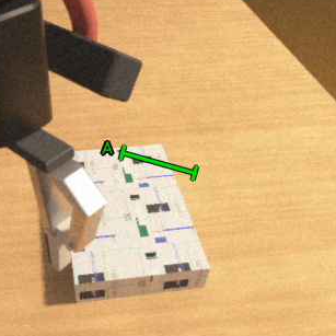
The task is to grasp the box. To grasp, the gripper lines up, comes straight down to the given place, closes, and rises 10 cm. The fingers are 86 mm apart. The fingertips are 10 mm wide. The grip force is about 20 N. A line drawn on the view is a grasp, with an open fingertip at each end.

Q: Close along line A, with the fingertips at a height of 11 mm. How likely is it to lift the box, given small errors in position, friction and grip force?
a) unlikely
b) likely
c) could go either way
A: a
